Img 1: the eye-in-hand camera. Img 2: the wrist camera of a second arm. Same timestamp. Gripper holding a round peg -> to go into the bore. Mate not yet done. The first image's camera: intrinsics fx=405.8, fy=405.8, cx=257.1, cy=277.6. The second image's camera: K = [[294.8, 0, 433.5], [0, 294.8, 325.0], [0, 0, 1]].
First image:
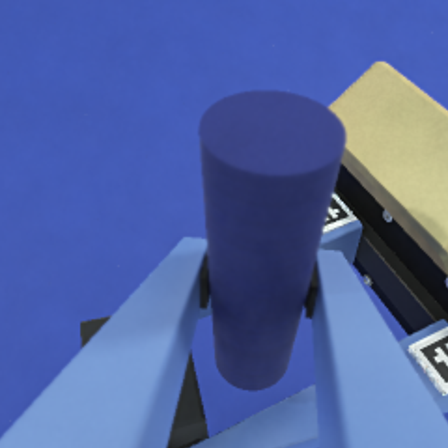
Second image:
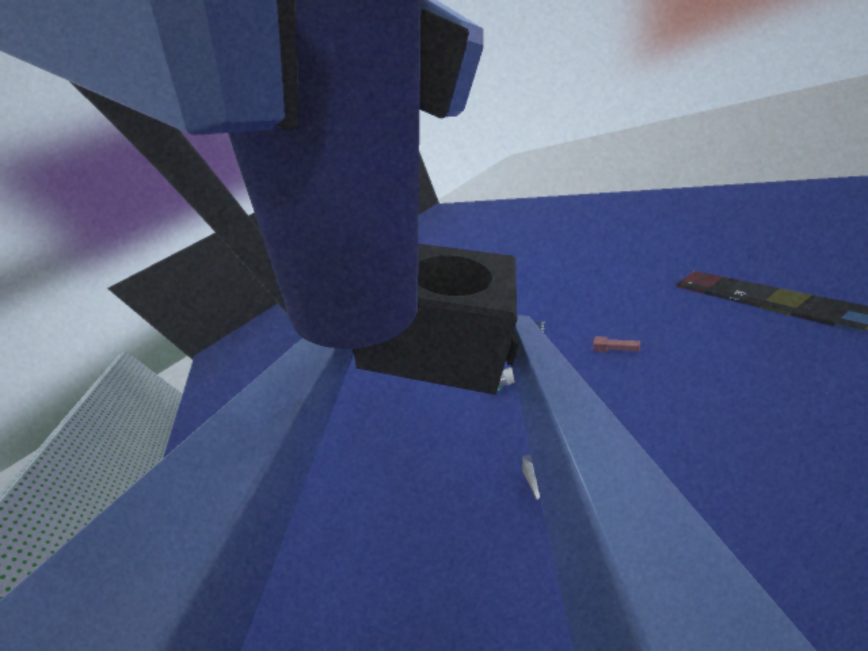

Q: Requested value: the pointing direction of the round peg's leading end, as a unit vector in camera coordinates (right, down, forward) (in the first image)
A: [-0.05, 0.60, 0.79]
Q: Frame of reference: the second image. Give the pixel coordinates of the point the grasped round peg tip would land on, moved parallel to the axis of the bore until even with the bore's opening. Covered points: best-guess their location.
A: [361, 341]
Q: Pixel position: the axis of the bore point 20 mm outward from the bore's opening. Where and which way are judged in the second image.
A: [459, 191]
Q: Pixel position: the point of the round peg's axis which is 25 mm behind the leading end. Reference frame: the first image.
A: [256, 305]
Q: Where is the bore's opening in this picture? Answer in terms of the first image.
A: [141, 354]
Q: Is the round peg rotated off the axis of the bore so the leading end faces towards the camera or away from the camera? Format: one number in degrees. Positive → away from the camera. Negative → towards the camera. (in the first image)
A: 0
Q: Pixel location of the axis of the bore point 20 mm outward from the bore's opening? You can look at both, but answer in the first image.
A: [127, 319]
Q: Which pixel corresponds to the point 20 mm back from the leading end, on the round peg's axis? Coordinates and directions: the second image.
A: [337, 177]
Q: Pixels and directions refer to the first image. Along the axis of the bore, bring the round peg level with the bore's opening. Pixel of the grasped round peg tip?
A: [251, 367]
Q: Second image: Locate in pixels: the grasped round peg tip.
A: [356, 306]
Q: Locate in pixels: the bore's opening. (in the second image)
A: [451, 273]
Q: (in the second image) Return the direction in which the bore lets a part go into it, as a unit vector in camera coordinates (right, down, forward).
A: [-0.04, 0.78, 0.63]
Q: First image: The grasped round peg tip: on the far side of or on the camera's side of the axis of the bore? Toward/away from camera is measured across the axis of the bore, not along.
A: Camera's side
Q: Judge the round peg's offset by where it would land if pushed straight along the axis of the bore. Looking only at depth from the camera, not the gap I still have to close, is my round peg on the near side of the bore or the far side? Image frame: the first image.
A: It's on the near side.
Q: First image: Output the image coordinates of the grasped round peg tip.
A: [252, 354]
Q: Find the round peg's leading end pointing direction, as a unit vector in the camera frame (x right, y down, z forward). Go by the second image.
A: [-0.04, 0.78, 0.63]
